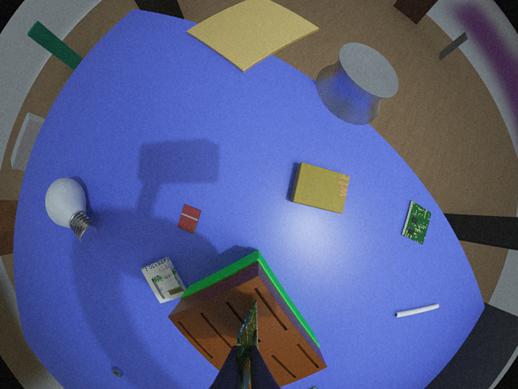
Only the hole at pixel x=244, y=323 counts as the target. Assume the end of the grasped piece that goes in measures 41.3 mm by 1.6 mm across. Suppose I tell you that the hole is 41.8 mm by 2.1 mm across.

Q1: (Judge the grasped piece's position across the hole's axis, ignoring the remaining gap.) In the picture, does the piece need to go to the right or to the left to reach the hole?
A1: It needs to go to the left.

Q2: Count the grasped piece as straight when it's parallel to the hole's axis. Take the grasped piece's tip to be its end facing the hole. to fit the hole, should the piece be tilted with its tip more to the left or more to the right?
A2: left

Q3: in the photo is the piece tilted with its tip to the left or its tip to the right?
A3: right

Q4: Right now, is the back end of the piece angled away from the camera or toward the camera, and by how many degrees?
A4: Toward the camera, 8 degrees

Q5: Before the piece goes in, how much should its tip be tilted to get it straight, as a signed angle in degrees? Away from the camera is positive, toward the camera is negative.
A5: -8°

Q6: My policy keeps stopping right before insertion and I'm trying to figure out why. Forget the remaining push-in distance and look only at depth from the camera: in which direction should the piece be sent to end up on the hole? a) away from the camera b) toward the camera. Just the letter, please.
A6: a

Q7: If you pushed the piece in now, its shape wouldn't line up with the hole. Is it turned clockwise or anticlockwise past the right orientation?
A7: It's turned clockwise past it.

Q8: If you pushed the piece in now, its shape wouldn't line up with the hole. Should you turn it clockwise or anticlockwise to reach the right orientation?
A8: Turn it anticlockwise.

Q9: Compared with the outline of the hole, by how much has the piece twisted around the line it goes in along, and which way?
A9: Clockwise, 29°.
